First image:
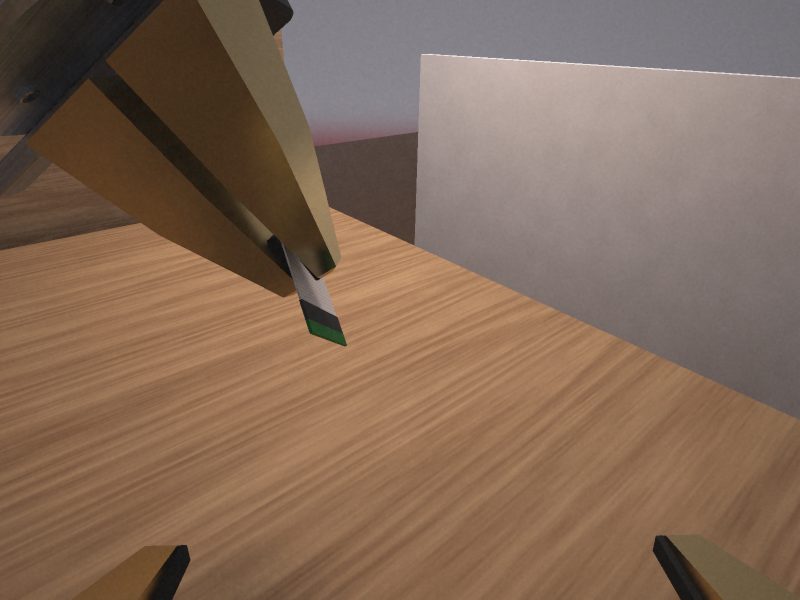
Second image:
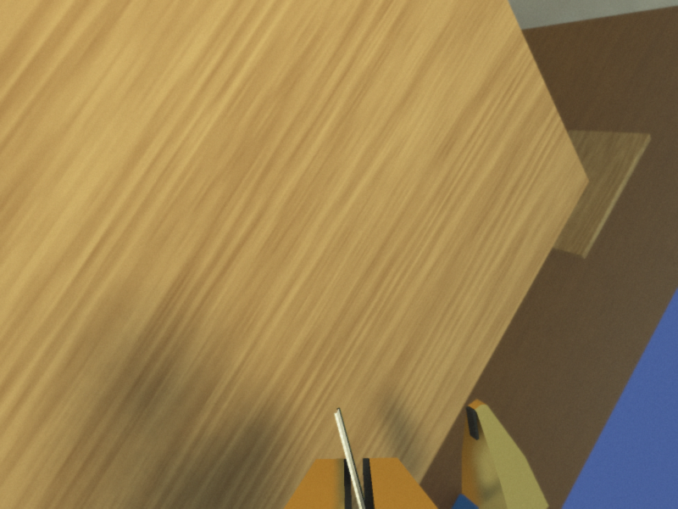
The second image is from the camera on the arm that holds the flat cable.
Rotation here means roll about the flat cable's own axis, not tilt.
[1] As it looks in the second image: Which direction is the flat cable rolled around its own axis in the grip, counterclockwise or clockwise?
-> counterclockwise
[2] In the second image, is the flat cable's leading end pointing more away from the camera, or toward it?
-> away
